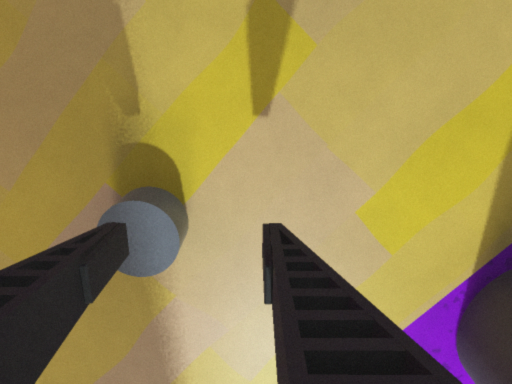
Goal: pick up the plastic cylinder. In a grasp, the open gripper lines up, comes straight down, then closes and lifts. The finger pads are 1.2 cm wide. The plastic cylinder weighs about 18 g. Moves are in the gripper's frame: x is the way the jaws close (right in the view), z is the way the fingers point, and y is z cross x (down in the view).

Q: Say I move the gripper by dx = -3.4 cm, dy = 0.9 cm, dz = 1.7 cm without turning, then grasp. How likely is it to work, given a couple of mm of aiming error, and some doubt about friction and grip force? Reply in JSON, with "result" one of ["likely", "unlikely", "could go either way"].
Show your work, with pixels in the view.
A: Open fingertips: (59, 240) and (175, 240)
Their height above the table: 2.7 cm
Way in: clear.
Between the pads: nothing. They close 0.6 cm short of it.
Answer: {"result": "unlikely"}

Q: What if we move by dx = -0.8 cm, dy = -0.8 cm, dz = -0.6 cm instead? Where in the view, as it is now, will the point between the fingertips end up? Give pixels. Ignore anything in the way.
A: (167, 223)

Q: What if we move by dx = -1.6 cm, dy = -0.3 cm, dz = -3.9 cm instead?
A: (98, 298)
